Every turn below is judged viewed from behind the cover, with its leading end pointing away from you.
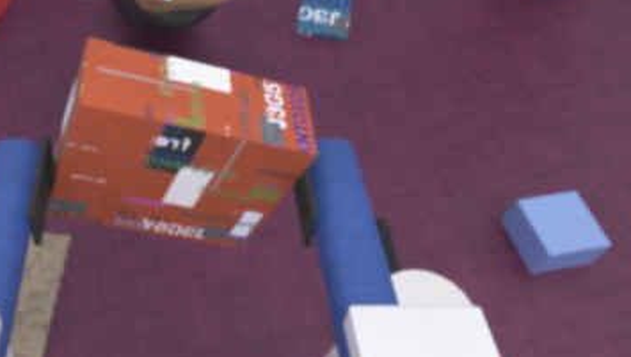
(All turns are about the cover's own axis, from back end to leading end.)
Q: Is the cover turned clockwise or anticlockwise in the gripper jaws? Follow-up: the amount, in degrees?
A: 18.2° clockwise
